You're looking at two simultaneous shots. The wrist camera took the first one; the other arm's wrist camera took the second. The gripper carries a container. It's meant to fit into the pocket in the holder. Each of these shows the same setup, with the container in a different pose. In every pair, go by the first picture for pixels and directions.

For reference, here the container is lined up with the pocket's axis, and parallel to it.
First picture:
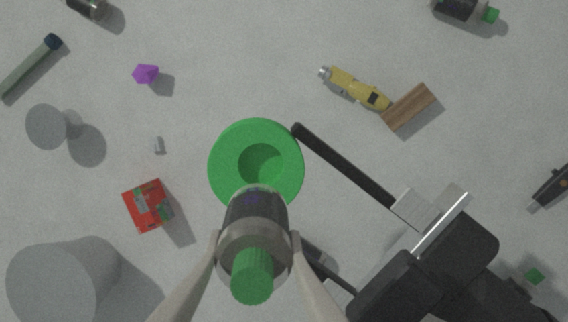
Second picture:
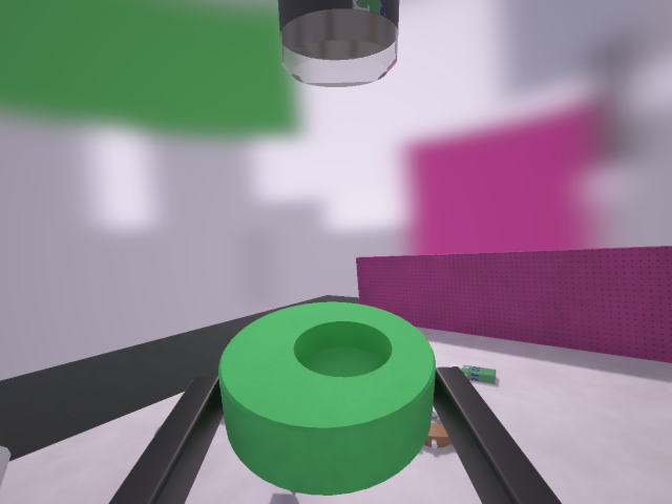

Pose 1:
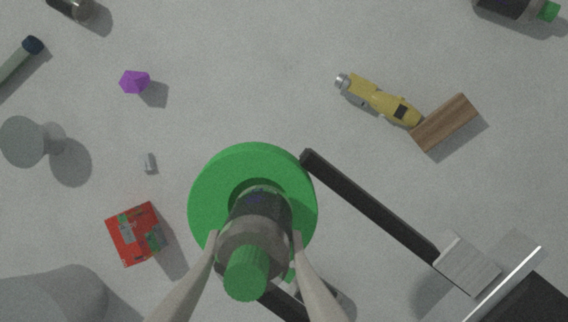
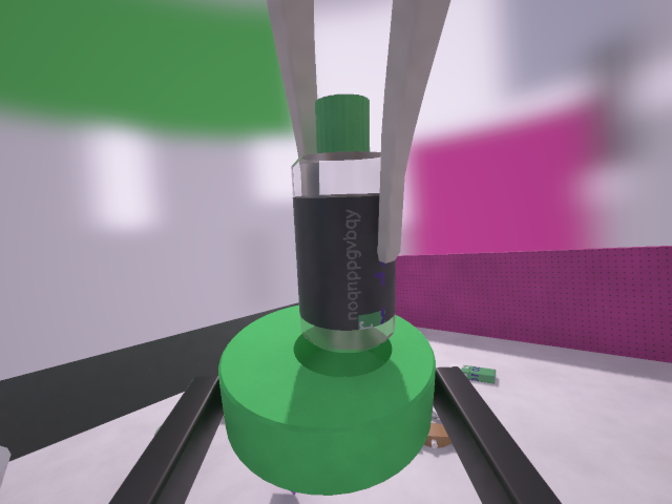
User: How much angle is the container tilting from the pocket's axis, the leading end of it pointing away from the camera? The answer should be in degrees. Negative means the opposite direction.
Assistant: 1

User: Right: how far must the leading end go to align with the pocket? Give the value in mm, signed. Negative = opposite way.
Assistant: -2
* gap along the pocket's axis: 5 mm

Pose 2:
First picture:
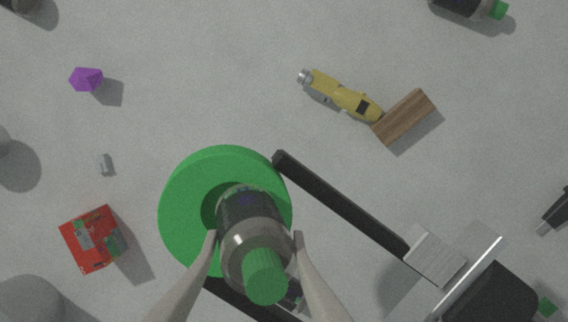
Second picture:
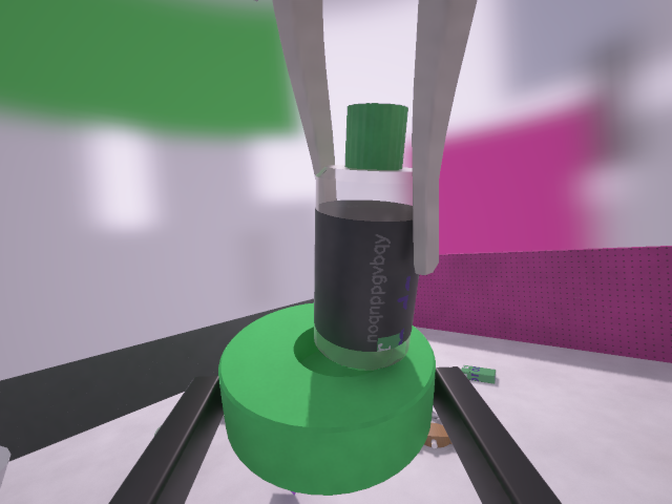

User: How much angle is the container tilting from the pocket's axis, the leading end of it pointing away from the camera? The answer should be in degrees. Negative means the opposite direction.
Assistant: 0

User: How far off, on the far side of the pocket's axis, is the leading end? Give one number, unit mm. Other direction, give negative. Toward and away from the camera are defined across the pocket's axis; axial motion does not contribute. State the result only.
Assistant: -2

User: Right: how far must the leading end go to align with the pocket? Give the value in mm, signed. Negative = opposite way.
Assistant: -5
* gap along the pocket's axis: 2 mm

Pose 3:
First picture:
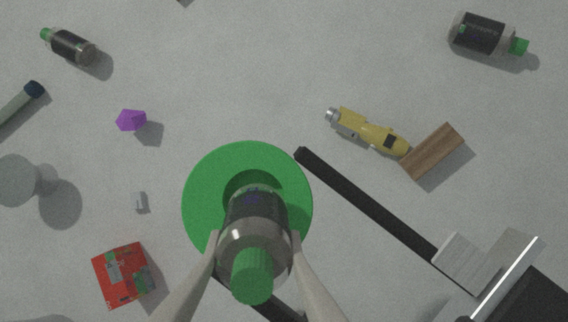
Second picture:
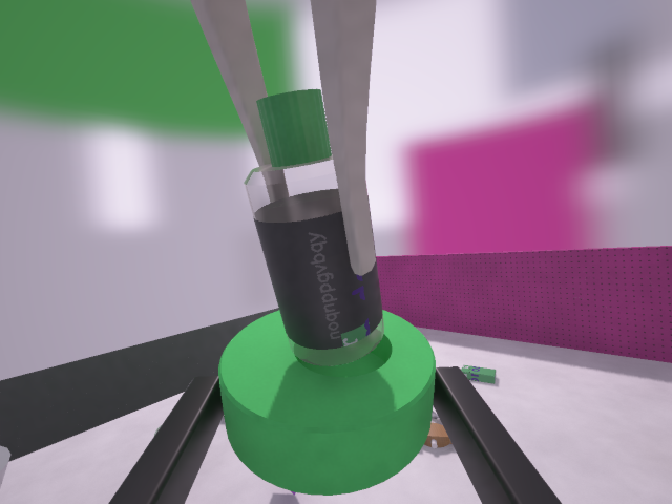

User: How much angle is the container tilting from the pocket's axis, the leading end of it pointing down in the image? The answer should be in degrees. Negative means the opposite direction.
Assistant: -12

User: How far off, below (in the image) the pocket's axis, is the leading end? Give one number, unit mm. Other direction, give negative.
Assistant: 3

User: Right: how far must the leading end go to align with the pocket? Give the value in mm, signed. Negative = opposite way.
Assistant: -2
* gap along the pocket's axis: 5 mm

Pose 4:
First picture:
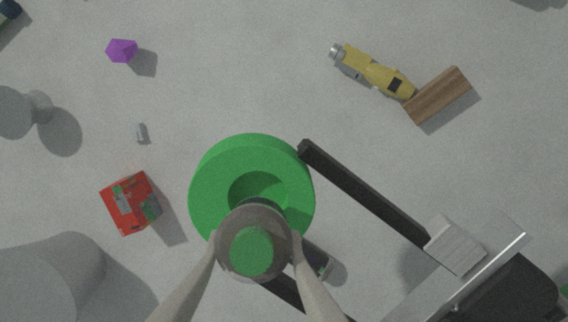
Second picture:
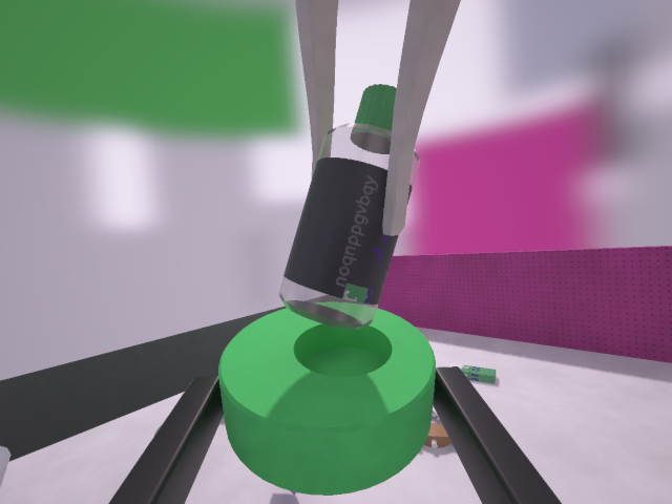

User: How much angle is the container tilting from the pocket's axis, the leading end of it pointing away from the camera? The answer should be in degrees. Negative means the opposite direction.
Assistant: 23

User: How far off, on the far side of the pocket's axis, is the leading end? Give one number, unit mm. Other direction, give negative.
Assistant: 6

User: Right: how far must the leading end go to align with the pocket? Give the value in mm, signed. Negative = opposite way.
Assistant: -1
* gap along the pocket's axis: 12 mm

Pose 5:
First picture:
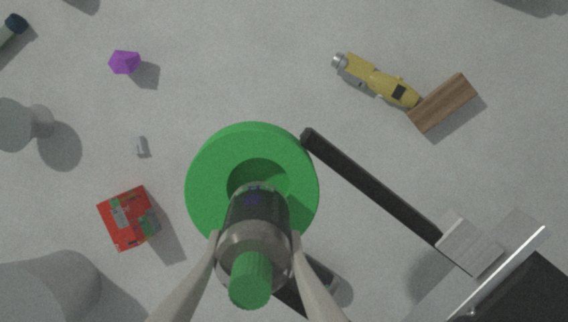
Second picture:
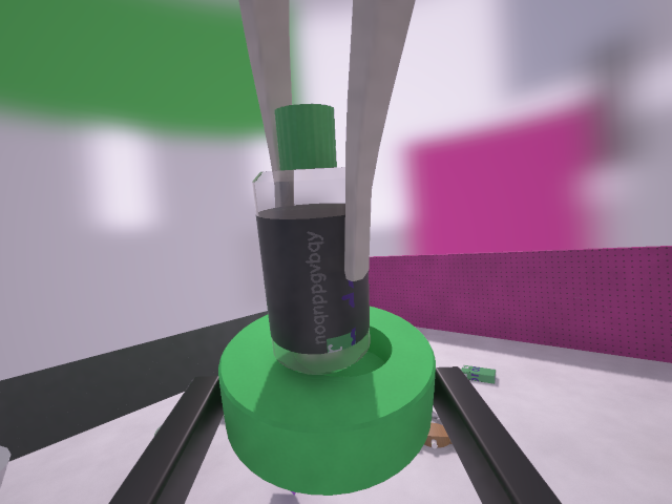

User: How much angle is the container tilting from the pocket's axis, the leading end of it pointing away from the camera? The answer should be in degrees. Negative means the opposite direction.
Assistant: -2

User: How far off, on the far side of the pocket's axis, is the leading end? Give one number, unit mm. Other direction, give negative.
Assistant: 7

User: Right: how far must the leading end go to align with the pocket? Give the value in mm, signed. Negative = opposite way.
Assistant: -1
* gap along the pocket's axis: 2 mm
